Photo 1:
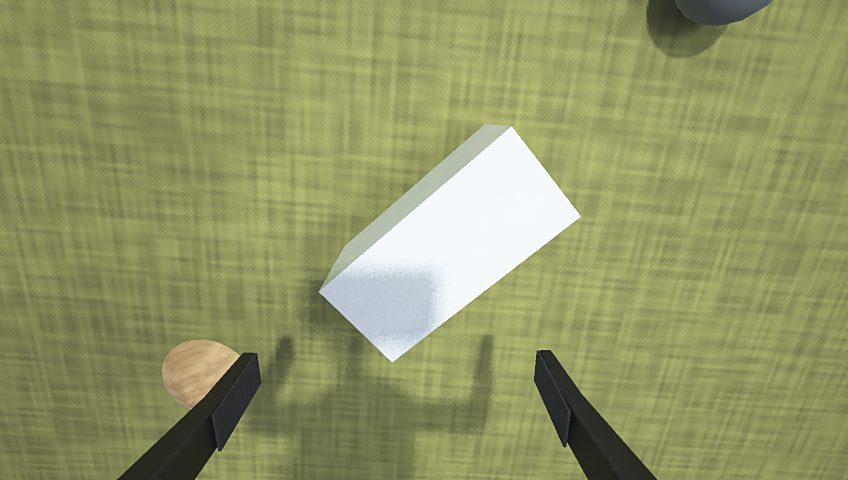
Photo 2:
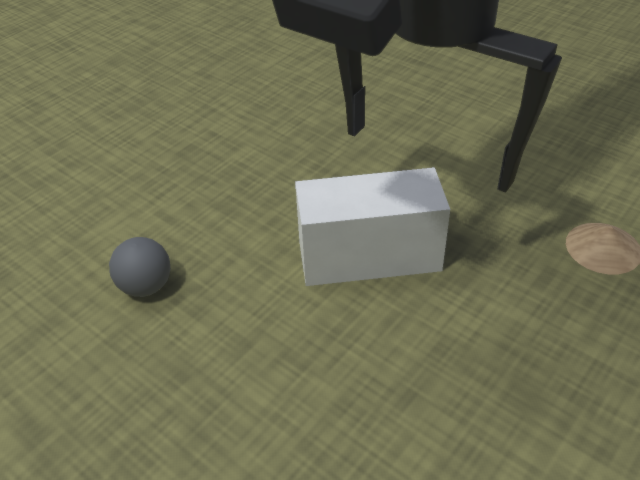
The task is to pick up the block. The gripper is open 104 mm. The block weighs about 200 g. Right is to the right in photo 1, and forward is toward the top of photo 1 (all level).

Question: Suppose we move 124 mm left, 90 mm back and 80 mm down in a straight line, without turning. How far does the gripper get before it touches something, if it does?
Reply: About 151 mm
